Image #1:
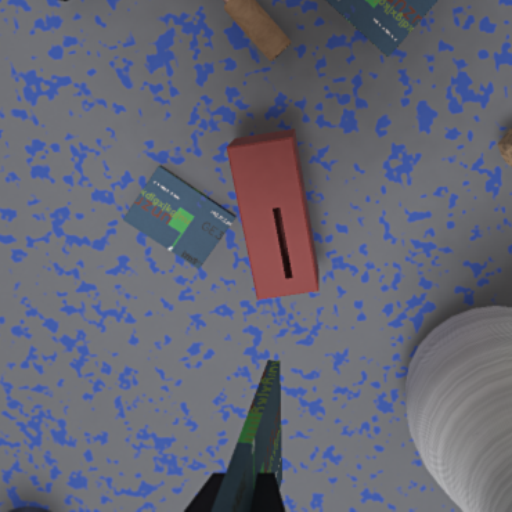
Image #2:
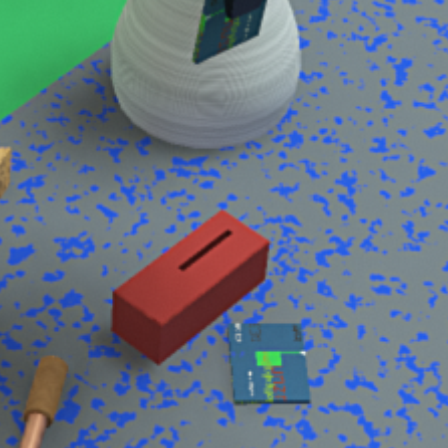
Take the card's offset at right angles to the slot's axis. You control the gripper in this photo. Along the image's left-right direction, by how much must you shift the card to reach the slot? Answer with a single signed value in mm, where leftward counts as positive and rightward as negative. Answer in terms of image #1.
+3.8 mm
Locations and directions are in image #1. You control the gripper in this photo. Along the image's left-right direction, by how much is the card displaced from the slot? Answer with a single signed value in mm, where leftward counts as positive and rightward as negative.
-3.8 mm
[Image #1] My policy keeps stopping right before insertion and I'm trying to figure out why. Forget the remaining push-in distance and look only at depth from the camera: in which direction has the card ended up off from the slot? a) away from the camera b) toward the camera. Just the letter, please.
a
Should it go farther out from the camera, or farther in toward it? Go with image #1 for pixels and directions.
Farther in toward the camera, 2.8 mm.
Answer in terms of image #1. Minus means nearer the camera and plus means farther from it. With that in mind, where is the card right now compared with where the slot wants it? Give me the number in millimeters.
+2.8 mm
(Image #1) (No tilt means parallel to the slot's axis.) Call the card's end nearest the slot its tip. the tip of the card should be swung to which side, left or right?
left
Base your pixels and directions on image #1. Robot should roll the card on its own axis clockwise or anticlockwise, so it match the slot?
anticlockwise
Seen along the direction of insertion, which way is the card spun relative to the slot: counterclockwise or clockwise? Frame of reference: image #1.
It's spun clockwise.
